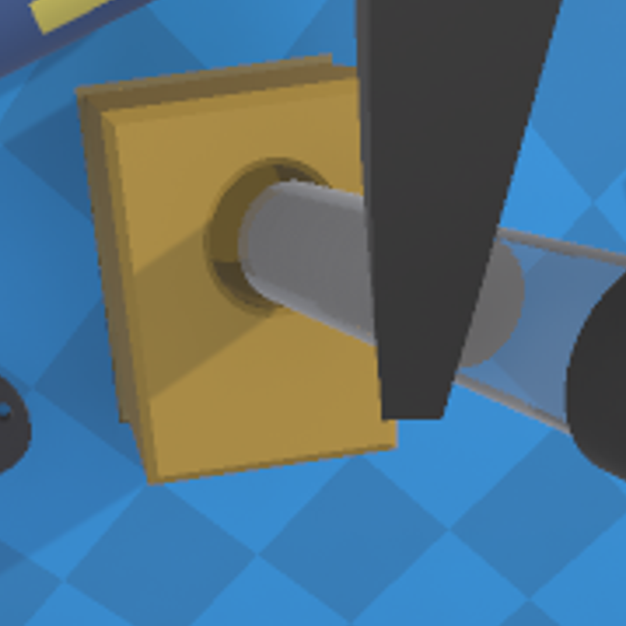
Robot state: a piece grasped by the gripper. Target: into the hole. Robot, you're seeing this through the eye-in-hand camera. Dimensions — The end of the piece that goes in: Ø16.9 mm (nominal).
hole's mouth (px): [274, 240]
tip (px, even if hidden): [286, 241]
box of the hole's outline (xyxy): [210, 165, 337, 310]
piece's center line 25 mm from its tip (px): [352, 264]
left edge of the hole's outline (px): [210, 241]
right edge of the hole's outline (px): [337, 238]
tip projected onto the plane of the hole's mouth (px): [284, 240]
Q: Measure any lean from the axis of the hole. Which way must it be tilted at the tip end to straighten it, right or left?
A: right
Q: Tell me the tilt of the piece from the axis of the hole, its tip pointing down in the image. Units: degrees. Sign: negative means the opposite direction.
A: 1
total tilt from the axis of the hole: 11°
